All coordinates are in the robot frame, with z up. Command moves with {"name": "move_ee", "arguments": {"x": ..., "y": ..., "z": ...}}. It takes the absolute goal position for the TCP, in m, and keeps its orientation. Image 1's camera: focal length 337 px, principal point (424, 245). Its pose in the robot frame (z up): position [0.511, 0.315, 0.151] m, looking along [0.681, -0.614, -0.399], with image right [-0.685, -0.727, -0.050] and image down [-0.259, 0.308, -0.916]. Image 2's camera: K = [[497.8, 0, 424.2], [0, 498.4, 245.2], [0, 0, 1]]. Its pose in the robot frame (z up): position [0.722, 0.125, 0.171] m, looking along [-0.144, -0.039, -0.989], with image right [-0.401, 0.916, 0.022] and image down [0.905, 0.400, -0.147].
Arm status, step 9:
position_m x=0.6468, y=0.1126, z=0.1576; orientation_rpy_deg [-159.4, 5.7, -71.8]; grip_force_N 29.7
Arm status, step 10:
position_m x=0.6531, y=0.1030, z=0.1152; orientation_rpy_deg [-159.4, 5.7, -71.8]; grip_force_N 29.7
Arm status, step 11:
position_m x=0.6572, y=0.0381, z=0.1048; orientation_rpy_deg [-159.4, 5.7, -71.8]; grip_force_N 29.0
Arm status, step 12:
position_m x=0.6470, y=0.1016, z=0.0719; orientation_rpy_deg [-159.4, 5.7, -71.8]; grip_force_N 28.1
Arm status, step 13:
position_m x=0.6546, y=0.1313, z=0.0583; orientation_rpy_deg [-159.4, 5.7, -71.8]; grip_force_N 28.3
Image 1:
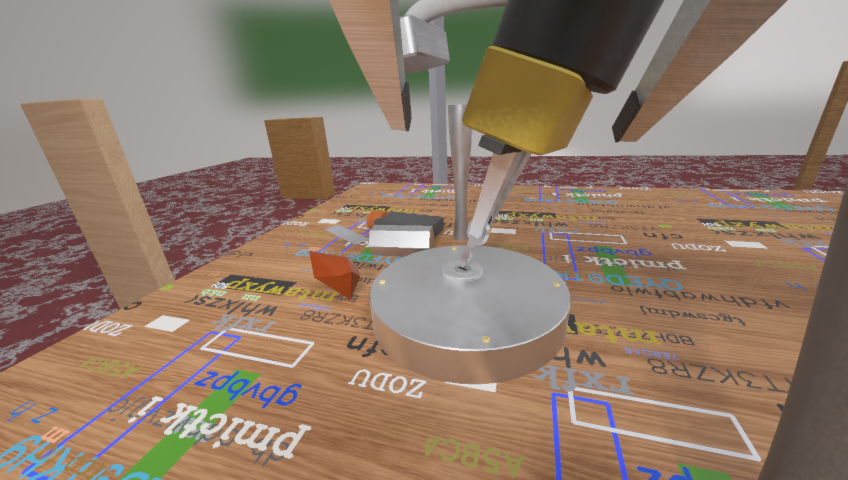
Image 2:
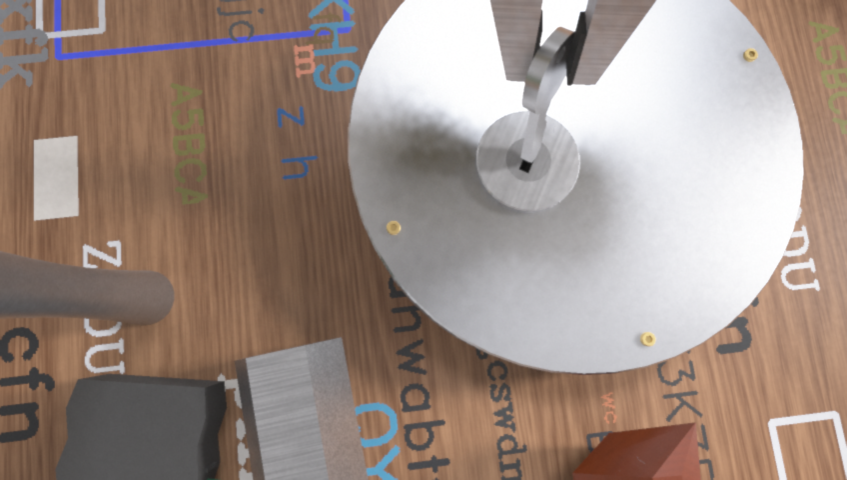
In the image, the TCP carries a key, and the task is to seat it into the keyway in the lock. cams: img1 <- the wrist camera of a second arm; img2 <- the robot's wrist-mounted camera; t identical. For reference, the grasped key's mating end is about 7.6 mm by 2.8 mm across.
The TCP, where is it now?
x=0.6546, y=0.1313, z=0.0583

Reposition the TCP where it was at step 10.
{"name": "move_ee", "arguments": {"x": 0.6531, "y": 0.1030, "z": 0.1152}}

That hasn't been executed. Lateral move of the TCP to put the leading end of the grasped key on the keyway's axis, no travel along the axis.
{"name": "move_ee", "arguments": {"x": 0.6545, "y": 0.1313, "z": 0.0583}}

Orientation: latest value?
[-159.4, 5.7, -71.8]

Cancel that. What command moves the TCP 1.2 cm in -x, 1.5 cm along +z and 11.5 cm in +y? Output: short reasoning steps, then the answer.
Now at x=0.6546, y=0.1313, z=0.0583
Move by x=-0.0120, y=0.1150, z=0.0150
x: 0.6546 - 0.0120 = 0.6426
y: 0.1313 + 0.1150 = 0.2463
z: 0.0583 + 0.0150 = 0.0733
Answer: {"name": "move_ee", "arguments": {"x": 0.6426, "y": 0.2463, "z": 0.0733}}
